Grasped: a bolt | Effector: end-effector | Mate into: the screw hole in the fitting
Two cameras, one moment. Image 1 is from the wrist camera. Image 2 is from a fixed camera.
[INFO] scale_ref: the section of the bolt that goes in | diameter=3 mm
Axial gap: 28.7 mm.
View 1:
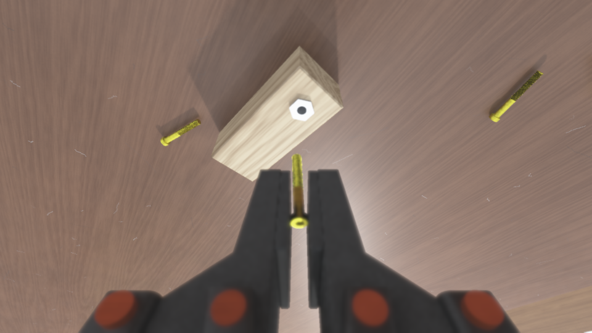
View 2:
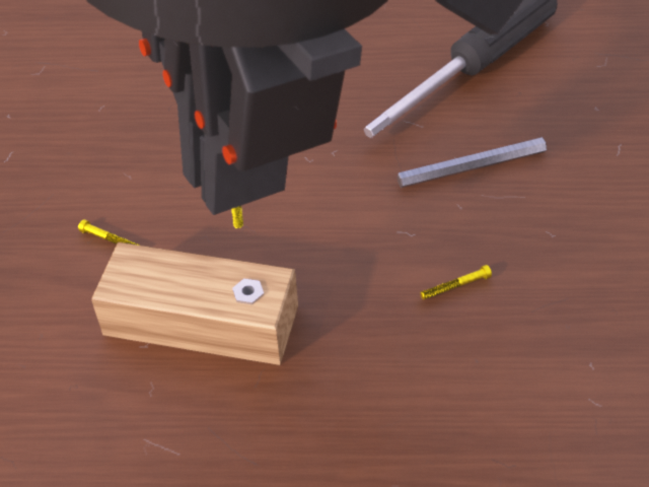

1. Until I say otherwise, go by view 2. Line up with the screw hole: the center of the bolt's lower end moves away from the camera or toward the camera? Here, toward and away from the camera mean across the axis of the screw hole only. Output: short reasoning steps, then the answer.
View 2: leading end at (238, 224), screw hole at (248, 290)
View 1: leading end at (296, 157), screw hole at (301, 110)
Let g be the gap along the axis, d the offset away from view 2's camera, and s the offset to the right in view 2
s ≈ 0.0 mm
In view 2 it looks 19.6 mm out along the axis: 0.63 g + 0.78 d = 19.6
In view 1 it looks 14.4 mm out along the axis: 0.53 g - 0.33 d - 0.78 s = 14.4
Solving: g = 28.5 mm, d = 2.1 mm
Answer: Toward
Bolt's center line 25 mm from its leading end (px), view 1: (299, 222)
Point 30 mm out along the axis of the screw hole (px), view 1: (302, 161)
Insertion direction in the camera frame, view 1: [0.00, -0.70, 0.72]
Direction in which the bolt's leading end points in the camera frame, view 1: [-0.03, -0.69, 0.72]
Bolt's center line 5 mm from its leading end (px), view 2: (237, 213)
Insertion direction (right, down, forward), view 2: [0.04, 0.65, 0.76]
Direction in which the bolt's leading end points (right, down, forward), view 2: [0.02, 0.63, 0.78]
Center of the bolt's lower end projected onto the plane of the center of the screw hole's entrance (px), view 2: (247, 285)
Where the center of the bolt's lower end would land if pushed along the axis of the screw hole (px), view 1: (297, 108)

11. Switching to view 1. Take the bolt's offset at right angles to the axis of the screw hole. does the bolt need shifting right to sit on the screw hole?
yes

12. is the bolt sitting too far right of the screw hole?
no
